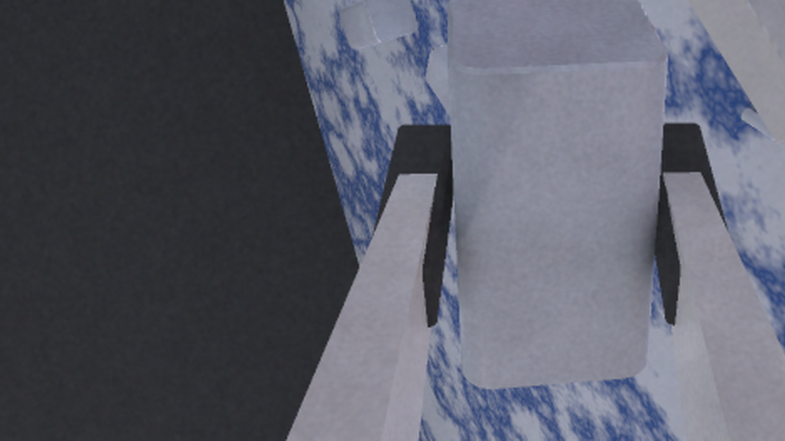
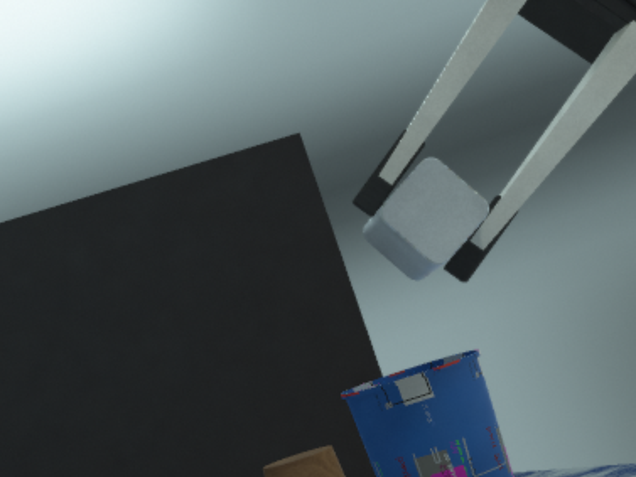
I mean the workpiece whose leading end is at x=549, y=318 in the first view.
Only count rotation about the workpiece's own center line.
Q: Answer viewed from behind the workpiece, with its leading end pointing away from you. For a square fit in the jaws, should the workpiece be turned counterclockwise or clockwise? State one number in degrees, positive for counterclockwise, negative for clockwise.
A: -6
